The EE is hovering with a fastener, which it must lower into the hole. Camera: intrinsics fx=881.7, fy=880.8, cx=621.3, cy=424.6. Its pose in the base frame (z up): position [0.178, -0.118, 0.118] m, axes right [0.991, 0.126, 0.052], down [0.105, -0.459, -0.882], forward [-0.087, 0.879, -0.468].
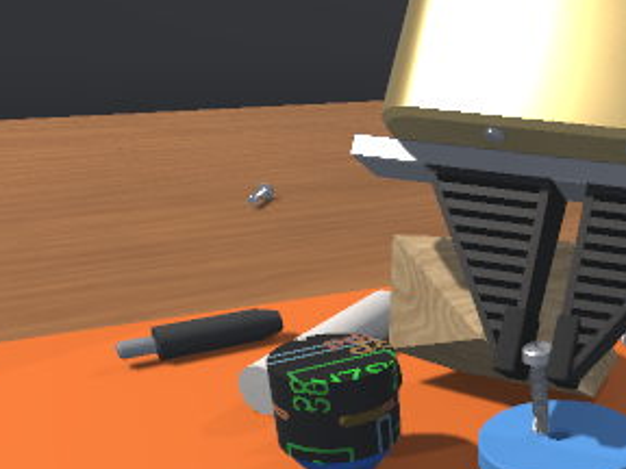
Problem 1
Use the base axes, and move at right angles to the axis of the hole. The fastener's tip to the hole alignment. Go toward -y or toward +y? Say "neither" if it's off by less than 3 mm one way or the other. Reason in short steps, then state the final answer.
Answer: Move to the right ≈ 4.2 mm, along [0.98, 0.19, 0.00]
Move away from the viewer ≈ -1.1 mm, along [-0.19, 0.98, 0.00]
y: 4.2 × 0.19 + -1.1 × 0.98 = -0.3 mm
Final answer: neither
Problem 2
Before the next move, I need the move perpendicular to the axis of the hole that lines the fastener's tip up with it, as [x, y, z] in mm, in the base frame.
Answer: [4.4, -0.3, 0.0]
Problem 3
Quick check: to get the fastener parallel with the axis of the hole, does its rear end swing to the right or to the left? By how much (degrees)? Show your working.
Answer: Tip at (541, 430)
20 mm back along its center line: (538, 357)
If it were straight, that would be at (542, 356)
The difference has a component of 3.6 px to the left
At about 4.24 px/mm, that's 3.6 / 4.24 = 0.8 mm
Its rear end leans asin(0.8 / 20) = 2° that way, so its tip points to the right
Final answer: Right, 2°
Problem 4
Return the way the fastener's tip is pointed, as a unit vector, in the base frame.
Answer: [0.04, 0.02, -1.00]
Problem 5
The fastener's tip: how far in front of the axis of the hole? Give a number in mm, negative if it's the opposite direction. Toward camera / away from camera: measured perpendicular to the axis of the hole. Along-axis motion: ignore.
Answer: -1.1
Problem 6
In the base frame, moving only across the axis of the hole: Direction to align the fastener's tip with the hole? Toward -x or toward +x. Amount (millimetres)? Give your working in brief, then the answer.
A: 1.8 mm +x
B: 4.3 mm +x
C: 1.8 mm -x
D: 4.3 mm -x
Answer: Move to the right ≈ 4.2 mm, along [0.98, 0.19, 0.00]
Move away from the viewer ≈ -1.1 mm, along [-0.19, 0.98, 0.00]
x: 4.2 × 0.98 + -1.1 × -0.19 = 4.3 mm
Final answer: B
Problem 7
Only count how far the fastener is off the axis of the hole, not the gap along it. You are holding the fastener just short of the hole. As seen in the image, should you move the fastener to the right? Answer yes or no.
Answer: Yes
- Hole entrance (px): (558, 433)
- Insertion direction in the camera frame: [-0.05, 0.88, 0.47]
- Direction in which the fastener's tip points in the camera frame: [-0.01, 0.87, 0.49]
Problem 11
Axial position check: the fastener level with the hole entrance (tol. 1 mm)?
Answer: Yes
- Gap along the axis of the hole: 0.2 mm
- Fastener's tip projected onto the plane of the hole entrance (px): (541, 431)
